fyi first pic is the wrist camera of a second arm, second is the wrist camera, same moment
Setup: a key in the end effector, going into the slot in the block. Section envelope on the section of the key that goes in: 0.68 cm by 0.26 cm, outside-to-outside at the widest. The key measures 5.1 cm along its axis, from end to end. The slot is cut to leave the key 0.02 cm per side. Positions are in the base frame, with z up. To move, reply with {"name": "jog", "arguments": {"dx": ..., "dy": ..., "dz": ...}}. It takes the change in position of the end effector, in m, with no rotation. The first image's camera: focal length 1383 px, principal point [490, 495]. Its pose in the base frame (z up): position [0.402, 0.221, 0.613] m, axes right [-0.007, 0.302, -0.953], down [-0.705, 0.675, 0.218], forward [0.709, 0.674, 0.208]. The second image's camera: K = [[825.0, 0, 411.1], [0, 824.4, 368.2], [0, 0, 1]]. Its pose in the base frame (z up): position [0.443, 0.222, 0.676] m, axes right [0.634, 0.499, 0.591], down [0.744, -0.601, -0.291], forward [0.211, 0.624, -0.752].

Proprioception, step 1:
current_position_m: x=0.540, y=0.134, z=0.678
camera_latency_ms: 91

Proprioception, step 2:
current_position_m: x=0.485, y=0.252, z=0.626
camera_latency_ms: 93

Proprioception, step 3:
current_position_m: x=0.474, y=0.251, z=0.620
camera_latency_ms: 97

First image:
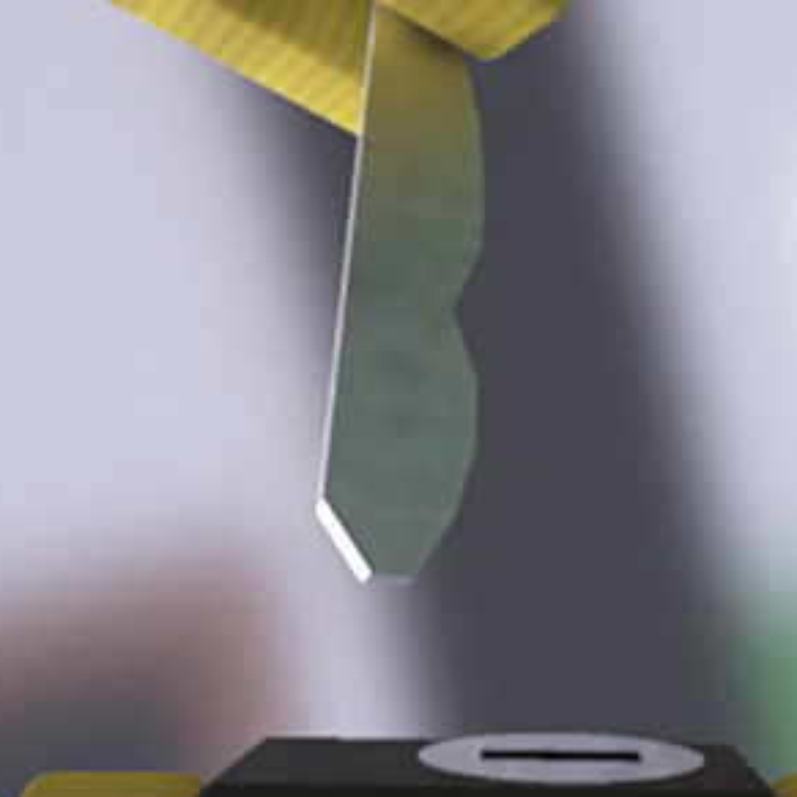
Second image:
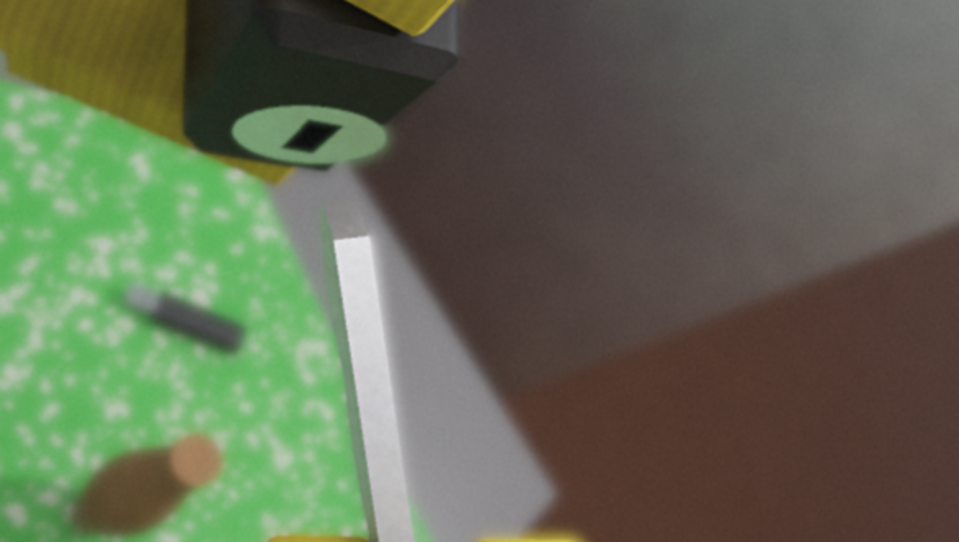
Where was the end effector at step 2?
x=0.485, y=0.252, z=0.626
